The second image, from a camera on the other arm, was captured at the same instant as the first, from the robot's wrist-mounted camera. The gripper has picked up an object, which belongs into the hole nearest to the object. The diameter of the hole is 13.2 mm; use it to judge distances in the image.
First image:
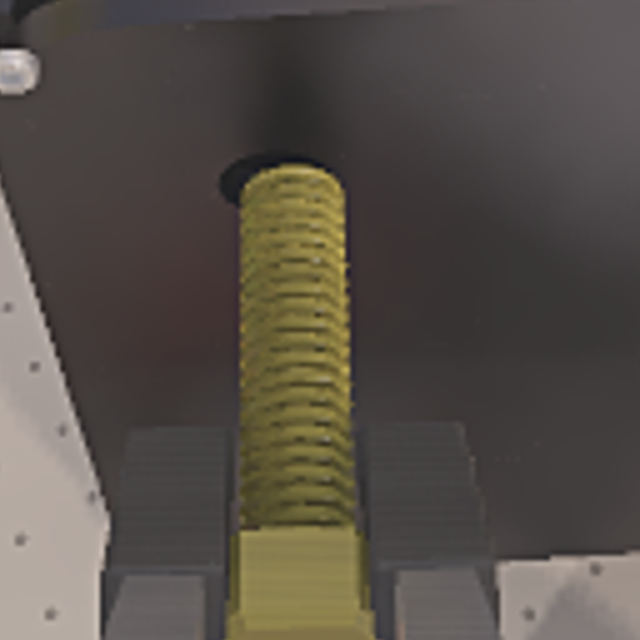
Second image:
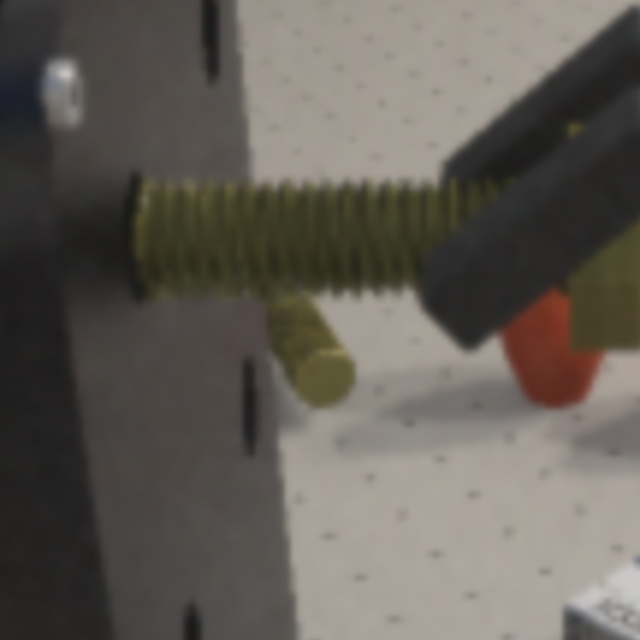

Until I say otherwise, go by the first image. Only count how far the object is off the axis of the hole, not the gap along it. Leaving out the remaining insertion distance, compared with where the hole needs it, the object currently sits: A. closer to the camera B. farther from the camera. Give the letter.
B
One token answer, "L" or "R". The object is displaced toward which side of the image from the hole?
R
